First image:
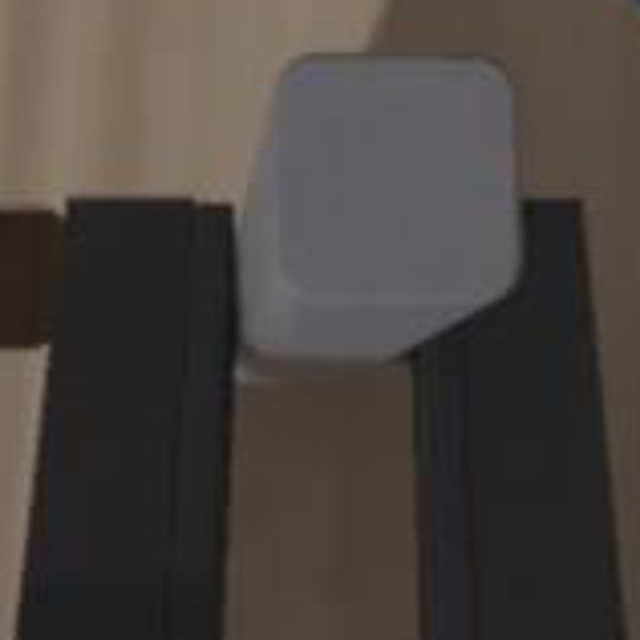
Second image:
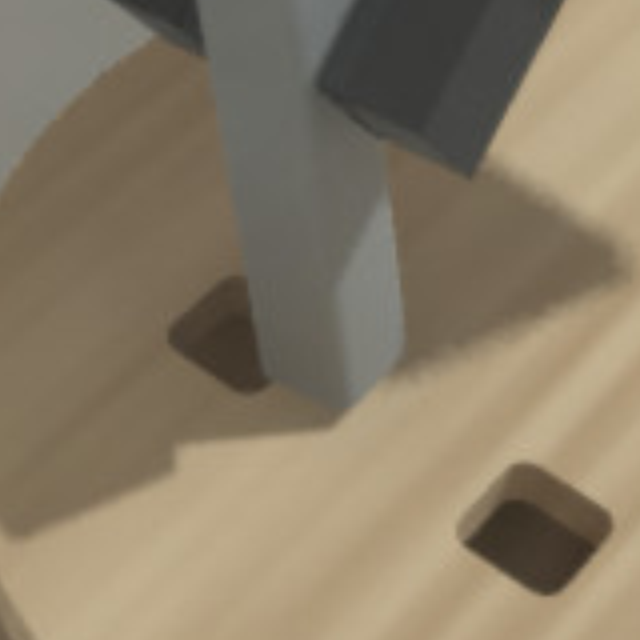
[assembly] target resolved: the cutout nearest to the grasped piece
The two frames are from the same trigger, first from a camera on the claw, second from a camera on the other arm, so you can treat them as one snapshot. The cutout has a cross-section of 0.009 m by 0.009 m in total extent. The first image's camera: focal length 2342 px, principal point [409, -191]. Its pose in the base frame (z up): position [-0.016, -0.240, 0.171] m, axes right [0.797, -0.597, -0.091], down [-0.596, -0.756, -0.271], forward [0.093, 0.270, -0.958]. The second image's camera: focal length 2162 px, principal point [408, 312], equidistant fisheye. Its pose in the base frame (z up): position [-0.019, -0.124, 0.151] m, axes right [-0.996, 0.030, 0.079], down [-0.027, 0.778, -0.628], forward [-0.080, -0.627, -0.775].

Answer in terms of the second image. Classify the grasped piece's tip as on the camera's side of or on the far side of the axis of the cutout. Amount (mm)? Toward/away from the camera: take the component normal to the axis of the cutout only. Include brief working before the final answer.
Tip at [334, 360], cutout at [243, 333]
Gap along the axis ≈ 1.0 mm
Pushed straight in, it lands at [334, 368]
Its miss has a component of 29.6 px towards the camera
Scale that way ≈ 10.74 px/mm
Offset = 29.6 / 10.74 = 2.8 mm
Answer: Camera's side, 2.8 mm

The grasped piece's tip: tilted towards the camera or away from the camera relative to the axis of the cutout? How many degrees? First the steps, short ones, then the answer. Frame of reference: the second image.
If it were straight, the grasped piece would be seen about 38° from end-on
It's seen about 44° from end-on
Its back end leans 44 - 38 = 6° away from the camera, so its tip points towards the camera
Answer: Towards, 6°

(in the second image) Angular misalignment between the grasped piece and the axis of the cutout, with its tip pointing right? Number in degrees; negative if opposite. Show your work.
Tip at [334, 360]
30 mm back along its center line: [287, 33]
If it were straight, that would be at [360, 65]
The difference has a component of 74.8 px left
At about 15.93 px/mm, that's 74.8 / 15.93 = 4.7 mm
Its back end leans asin(4.7 / 30) = 9° that way, so its tip points right
Answer: 9

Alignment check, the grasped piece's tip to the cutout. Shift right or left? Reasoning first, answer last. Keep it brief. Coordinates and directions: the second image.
Tip at [334, 360], cutout at [243, 333]
Gap along the axis ≈ 1.0 mm
Pushed straight in, it lands at [334, 368]
Its miss has a component of 92.9 px right
Scale that way ≈ 13.61 px/mm
Offset = 92.9 / 13.61 = 6.8 mm
Answer: Left

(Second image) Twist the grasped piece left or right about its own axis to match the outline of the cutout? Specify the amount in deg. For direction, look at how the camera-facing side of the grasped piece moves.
Left, 2°

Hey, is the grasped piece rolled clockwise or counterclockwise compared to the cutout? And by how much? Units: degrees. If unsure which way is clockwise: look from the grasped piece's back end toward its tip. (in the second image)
Counterclockwise, 2°
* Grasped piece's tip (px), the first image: [295, 313]
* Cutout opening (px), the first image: [414, 287]
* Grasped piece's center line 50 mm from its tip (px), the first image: [358, 228]
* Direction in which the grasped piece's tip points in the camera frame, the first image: [-0.10, 0.27, 0.96]
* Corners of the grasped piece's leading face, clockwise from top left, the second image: [322, 304], [414, 345], [347, 418], [254, 374]
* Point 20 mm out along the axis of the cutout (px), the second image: [249, 147]
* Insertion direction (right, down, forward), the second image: [-0.08, 0.63, 0.77]
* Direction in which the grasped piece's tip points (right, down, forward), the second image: [0.08, 0.70, 0.71]
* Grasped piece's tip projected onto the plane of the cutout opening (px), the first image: [298, 314]
